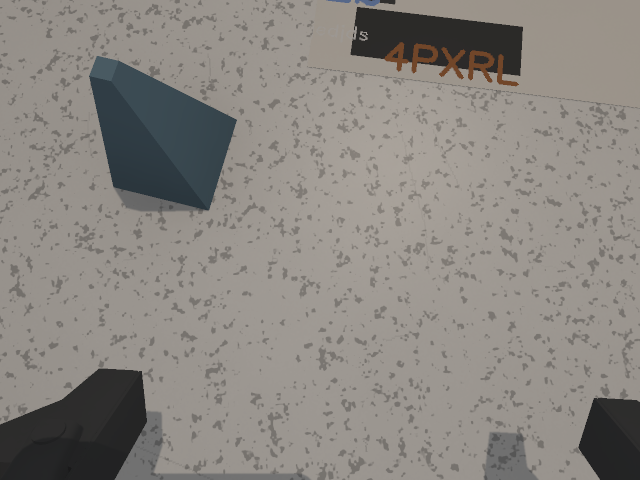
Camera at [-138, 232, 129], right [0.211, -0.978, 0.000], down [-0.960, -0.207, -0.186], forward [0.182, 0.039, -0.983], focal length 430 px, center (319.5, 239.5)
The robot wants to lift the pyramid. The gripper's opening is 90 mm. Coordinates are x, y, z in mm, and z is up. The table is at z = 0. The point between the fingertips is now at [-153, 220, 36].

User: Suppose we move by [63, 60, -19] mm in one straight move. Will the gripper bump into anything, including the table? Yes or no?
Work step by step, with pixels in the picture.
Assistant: Path of the gripper's tip: [364, 409] to [191, 115]
Height above the table: 36 mm to 17 mm
Nothing is in the way.
Answer: No
